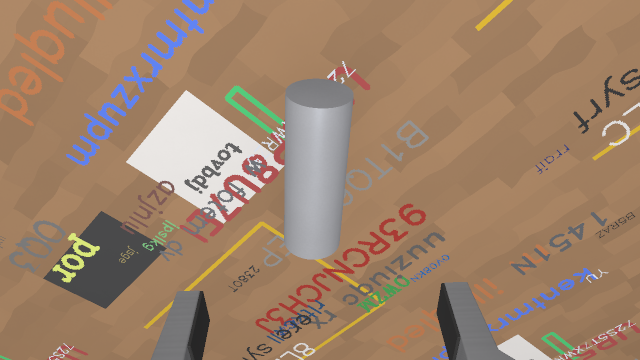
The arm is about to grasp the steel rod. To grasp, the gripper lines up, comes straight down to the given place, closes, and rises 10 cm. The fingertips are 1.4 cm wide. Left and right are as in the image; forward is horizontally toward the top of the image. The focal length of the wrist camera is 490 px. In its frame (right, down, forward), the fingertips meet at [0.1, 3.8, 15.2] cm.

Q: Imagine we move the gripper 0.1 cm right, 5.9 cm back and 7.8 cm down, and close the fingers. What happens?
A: The fingers miss it, and close on air.

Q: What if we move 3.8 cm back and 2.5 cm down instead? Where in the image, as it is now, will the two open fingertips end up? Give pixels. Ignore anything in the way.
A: [230, 320] and [411, 314]

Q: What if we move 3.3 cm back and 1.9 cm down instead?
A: [226, 324] and [415, 318]
